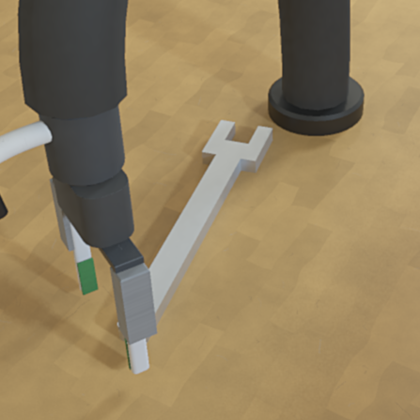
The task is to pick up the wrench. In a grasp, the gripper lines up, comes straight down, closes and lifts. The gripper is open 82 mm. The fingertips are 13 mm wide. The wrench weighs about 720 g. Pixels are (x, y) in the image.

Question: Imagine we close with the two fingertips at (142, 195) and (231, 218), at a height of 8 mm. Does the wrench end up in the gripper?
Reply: Yes.
